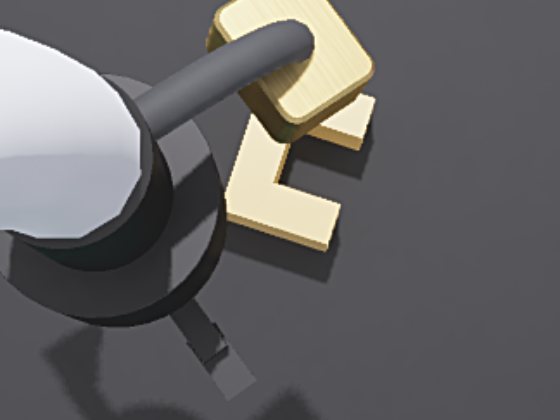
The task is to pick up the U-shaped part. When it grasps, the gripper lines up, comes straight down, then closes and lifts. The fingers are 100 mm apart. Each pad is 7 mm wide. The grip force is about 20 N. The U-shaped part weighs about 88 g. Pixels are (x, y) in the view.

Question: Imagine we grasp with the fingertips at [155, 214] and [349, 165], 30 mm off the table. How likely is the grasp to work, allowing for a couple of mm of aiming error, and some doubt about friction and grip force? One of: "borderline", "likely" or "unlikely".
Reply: borderline
